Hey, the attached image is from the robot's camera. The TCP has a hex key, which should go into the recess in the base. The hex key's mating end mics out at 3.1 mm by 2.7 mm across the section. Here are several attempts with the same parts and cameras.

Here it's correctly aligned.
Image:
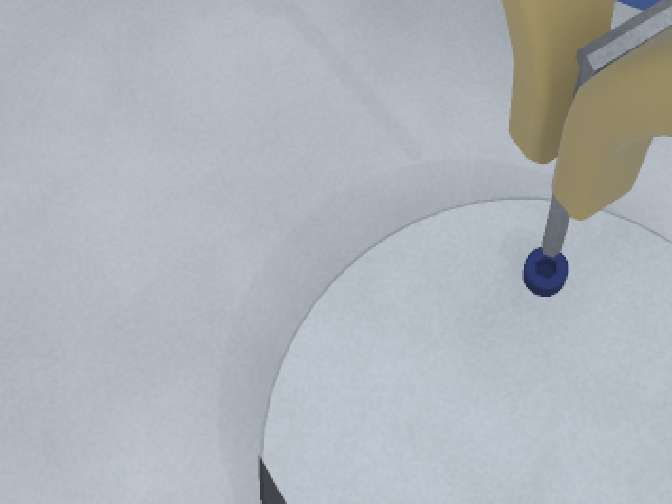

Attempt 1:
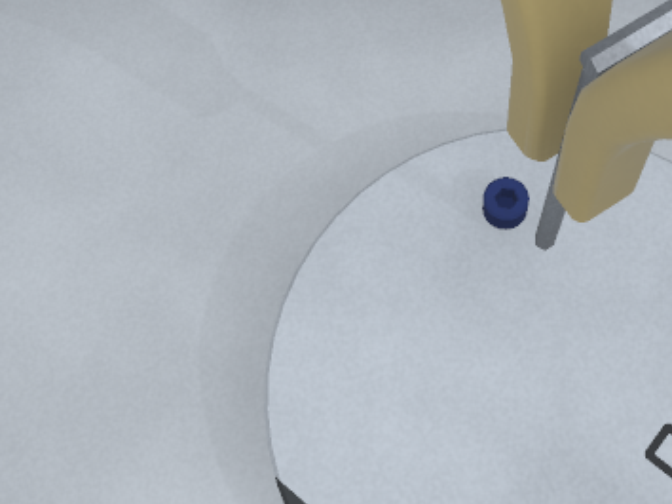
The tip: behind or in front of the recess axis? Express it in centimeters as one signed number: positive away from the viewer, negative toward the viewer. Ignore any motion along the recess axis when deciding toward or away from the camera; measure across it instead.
-0.58
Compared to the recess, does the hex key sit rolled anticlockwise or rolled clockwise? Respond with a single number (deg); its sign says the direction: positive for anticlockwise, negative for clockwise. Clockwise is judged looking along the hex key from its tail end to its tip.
-18
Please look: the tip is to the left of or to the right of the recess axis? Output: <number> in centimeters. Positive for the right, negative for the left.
0.68
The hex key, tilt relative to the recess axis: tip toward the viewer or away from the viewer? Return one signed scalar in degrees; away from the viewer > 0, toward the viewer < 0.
1
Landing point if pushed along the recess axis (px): x=544, y=241
